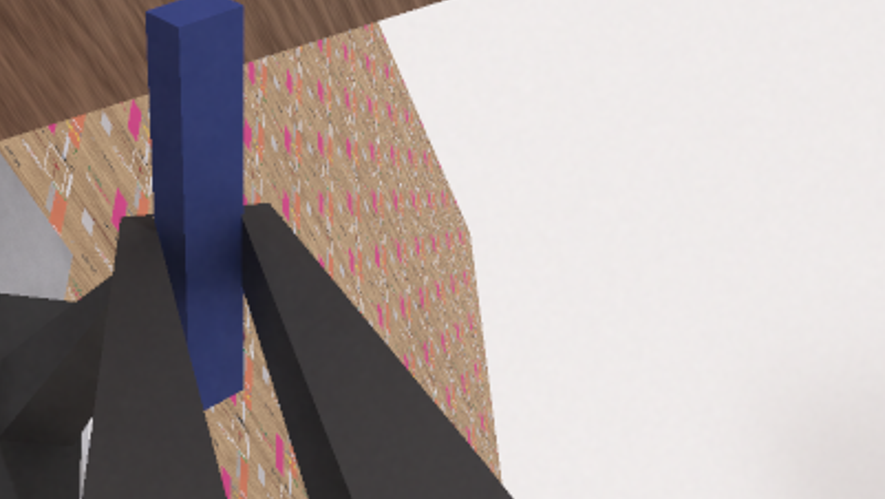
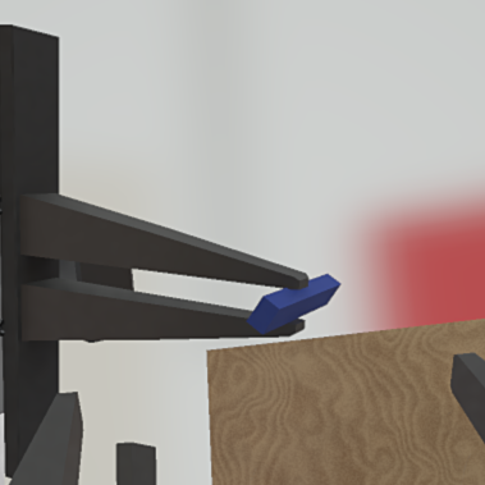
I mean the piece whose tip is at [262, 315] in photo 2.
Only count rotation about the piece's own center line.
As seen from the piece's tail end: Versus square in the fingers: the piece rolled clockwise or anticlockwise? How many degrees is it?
Anticlockwise, 30 deg
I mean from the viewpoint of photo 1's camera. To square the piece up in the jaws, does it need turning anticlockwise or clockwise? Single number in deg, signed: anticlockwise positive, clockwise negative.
-30
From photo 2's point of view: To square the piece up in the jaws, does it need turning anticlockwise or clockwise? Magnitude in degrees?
Anticlockwise, 30 deg
